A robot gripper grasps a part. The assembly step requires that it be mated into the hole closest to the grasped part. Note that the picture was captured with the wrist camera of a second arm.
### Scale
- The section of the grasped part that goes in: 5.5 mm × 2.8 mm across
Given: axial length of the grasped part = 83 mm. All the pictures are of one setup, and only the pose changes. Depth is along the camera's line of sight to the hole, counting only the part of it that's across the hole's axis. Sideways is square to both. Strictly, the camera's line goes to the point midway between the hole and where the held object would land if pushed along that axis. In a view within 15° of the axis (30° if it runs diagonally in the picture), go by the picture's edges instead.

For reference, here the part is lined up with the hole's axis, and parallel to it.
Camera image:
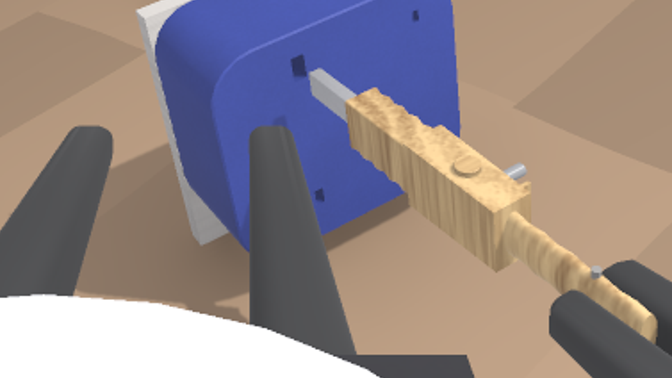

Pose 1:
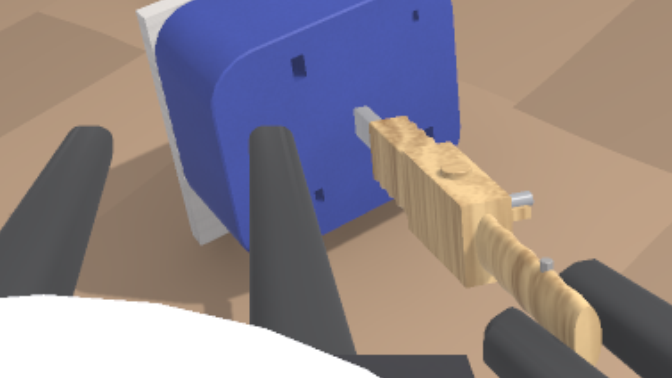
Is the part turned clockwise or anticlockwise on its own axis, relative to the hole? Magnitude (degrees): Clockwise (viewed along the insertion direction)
8° clockwise
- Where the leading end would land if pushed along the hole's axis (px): (308, 79)

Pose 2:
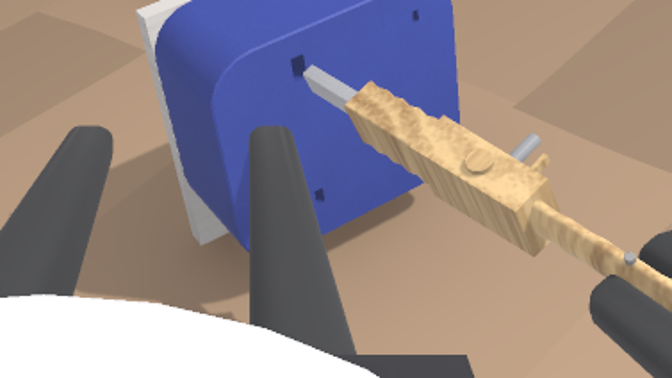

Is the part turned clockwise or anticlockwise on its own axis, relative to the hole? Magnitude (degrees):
18° anticlockwise

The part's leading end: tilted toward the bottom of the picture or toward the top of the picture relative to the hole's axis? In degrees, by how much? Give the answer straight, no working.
4° down
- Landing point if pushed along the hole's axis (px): (286, 58)

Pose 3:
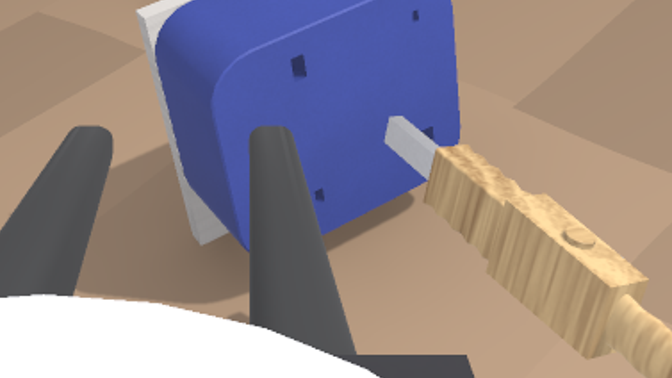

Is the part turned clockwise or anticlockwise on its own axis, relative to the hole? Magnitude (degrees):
19° clockwise

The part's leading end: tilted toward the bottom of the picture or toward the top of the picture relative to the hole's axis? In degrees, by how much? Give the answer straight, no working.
2° up
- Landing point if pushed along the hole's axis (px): (315, 70)

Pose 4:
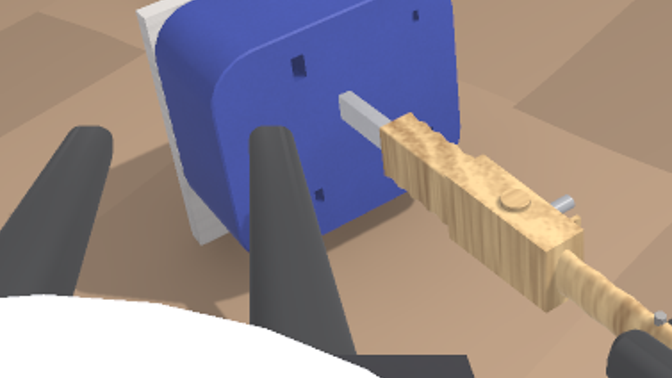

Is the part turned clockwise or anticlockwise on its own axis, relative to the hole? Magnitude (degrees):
0°
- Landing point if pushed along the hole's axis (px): (298, 68)

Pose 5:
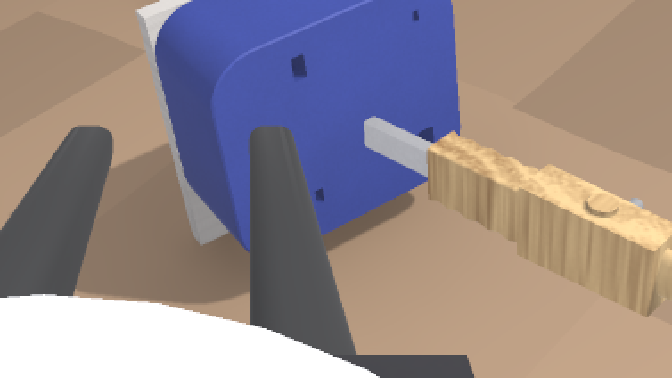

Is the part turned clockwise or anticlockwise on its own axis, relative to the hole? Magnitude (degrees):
4° clockwise

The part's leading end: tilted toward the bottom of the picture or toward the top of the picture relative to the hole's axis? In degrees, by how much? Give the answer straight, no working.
10° down
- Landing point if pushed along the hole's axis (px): (294, 72)

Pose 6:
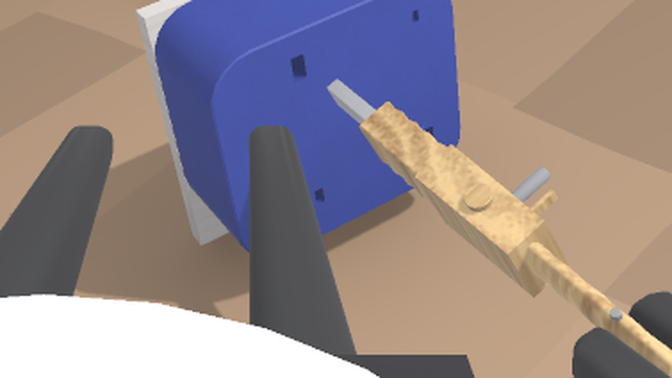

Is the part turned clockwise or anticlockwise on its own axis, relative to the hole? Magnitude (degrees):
22° anticlockwise

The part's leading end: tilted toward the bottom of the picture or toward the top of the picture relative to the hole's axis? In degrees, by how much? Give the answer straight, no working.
2° up
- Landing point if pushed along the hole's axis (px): (298, 62)

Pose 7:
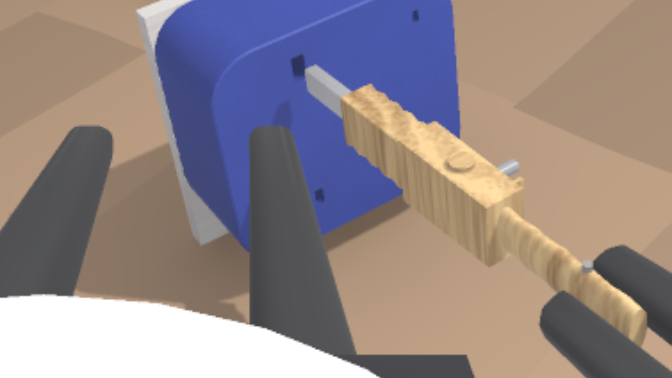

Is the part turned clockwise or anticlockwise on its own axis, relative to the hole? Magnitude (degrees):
0°

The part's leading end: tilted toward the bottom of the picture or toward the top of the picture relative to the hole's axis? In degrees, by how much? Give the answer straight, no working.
0°
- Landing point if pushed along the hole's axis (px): (298, 67)
